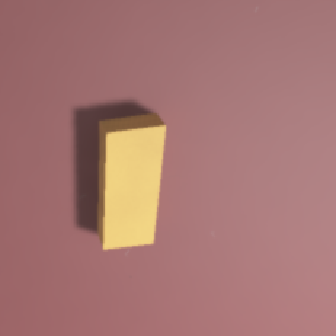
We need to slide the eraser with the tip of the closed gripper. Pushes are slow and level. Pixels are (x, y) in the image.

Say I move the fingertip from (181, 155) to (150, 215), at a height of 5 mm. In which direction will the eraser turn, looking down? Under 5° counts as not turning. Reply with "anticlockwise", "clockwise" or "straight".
clockwise
